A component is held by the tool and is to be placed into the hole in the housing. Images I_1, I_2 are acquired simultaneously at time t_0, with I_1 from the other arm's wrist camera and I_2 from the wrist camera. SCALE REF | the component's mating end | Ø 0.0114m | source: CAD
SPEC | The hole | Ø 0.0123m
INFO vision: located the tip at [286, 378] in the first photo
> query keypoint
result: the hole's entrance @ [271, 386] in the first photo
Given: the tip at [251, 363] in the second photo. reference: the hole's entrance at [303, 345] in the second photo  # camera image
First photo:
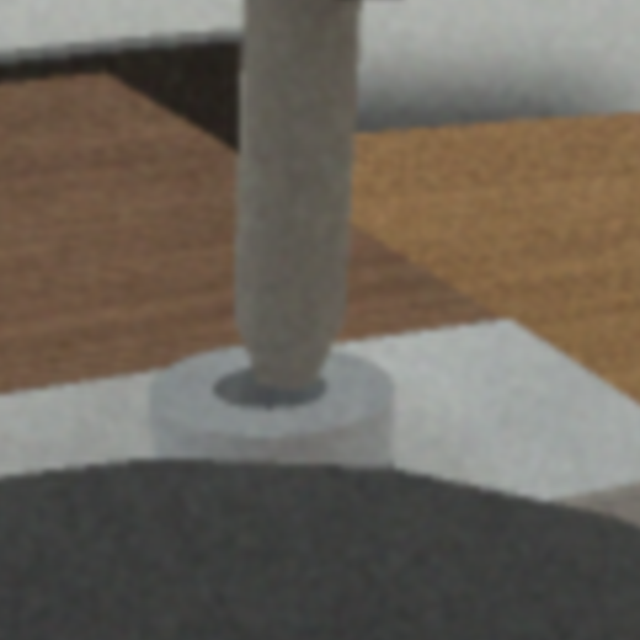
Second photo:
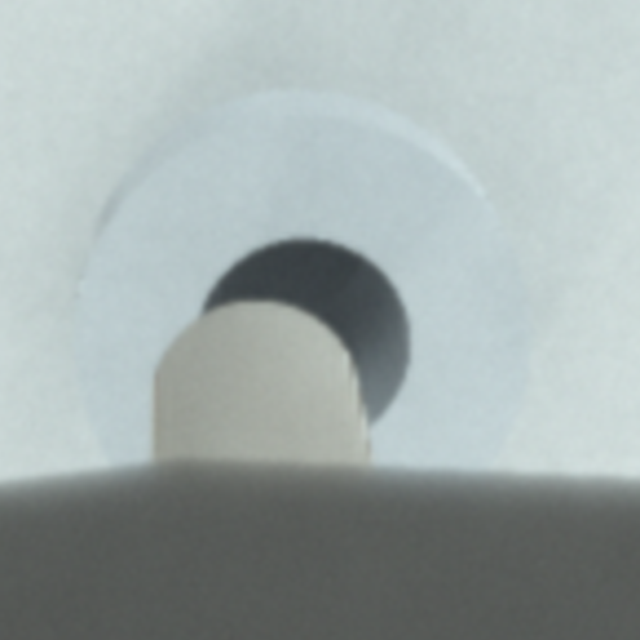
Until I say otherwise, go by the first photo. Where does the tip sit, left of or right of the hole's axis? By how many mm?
Right, 1.6 mm
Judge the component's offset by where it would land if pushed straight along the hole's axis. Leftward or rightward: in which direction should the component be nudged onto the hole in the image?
Leftward
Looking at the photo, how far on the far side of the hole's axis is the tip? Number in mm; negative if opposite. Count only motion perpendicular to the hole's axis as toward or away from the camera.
-2.6
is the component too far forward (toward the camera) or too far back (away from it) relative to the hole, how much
too far forward, 2.6 mm
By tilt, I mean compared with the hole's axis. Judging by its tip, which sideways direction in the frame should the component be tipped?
Right
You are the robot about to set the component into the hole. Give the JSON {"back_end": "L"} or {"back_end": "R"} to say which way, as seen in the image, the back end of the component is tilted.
{"back_end": "R"}
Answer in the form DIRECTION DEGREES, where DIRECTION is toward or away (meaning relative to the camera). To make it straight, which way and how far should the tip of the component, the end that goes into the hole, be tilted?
away 2
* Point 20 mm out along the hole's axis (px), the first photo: [266, 203]
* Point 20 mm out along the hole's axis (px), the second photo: [319, 438]
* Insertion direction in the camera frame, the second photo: [-0.04, -0.28, 0.96]
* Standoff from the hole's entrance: 2.0 mm
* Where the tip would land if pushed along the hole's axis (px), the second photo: [250, 355]
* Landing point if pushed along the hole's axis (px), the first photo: [286, 395]
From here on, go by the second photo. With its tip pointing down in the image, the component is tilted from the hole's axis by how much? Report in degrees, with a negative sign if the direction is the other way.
-4
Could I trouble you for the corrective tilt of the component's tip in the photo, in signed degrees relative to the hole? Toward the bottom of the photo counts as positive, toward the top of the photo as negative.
+4°
